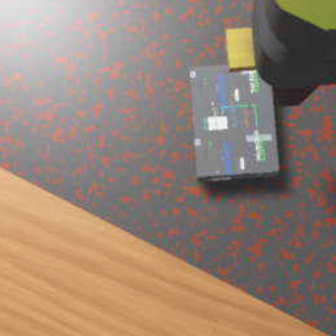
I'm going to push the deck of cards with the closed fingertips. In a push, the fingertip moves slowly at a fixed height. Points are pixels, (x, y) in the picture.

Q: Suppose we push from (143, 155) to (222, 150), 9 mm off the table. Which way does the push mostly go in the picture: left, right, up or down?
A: right

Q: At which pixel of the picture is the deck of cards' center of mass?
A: (233, 121)

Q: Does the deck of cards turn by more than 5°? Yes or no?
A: Yes
